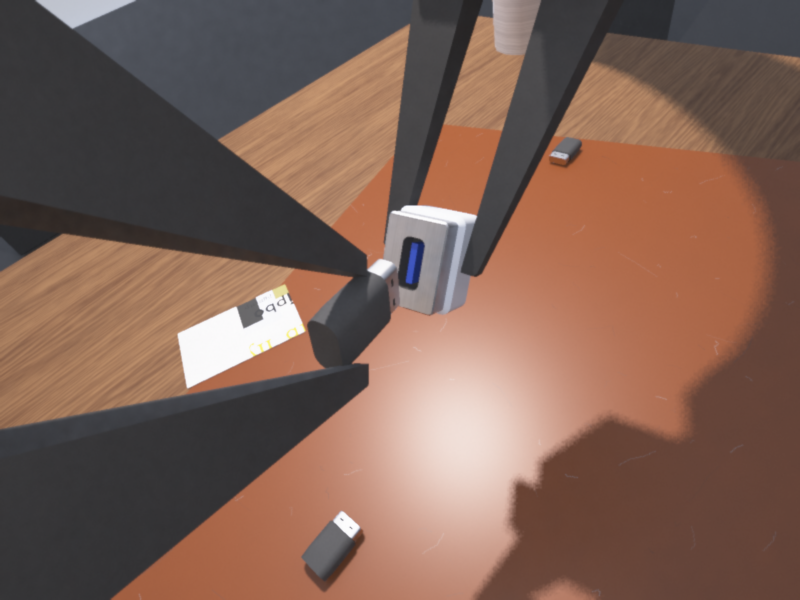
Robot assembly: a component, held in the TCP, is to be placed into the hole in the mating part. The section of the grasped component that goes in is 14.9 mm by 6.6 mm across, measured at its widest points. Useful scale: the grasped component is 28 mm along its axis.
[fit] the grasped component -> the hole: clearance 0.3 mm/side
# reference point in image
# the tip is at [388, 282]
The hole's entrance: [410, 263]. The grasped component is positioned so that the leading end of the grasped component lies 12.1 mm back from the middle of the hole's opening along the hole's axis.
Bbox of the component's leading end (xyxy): [377, 258, 400, 305]
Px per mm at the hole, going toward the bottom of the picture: 3.5
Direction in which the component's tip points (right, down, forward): [0.52, -0.57, 0.63]
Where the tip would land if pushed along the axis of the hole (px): [409, 277]

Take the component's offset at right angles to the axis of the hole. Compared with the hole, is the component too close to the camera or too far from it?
Too far

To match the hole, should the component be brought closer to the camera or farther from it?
Closer

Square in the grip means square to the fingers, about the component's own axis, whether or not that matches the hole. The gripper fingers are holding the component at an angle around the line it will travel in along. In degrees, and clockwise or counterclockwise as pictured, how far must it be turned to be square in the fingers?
24 degrees, counterclockwise

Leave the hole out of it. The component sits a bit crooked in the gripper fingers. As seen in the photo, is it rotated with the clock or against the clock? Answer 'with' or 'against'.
with

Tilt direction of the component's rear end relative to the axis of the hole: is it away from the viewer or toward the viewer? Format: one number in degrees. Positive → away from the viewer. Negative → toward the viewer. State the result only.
14

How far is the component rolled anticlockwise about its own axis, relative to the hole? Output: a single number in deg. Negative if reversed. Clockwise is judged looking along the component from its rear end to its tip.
-2
